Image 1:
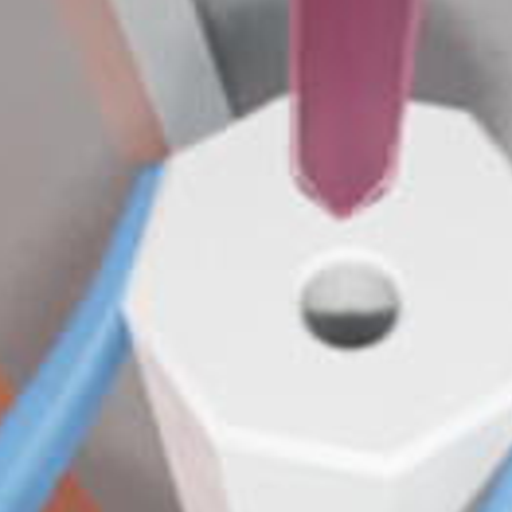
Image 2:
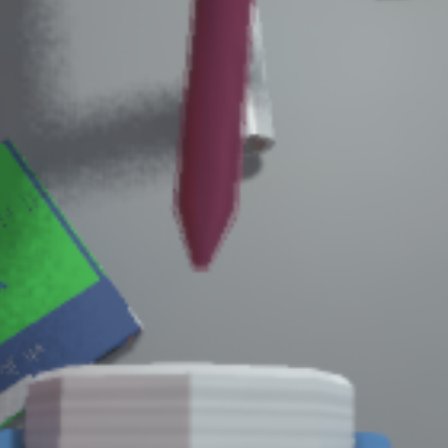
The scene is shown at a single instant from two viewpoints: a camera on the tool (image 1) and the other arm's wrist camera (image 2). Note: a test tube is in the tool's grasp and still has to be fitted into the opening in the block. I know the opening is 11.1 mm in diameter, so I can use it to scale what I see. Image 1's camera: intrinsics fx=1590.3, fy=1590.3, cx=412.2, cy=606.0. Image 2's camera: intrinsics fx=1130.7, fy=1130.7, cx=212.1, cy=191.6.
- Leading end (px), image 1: (340, 210)
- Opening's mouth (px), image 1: (350, 299)
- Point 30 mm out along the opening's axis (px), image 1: (346, 138)
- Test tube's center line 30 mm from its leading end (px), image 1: (352, 30)
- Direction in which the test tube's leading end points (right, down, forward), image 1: [-0.08, 0.25, 0.97]
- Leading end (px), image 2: (199, 271)
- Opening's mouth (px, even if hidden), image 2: (208, 373)
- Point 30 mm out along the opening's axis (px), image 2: (210, 180)
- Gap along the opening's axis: 16 mm
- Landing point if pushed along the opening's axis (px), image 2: (198, 373)
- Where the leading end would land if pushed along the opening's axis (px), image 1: (342, 288)

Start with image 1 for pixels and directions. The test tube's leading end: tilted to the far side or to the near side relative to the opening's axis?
Far side

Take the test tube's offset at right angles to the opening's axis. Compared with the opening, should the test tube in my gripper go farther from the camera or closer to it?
It should go closer to the camera.

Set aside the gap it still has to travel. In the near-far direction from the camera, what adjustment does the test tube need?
Move it nearer the camera.

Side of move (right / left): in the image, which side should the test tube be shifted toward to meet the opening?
Right

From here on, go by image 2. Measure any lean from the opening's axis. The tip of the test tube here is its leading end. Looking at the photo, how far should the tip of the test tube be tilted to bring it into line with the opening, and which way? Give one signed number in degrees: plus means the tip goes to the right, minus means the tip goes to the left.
4°

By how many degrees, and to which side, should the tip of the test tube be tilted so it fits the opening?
4° to the right
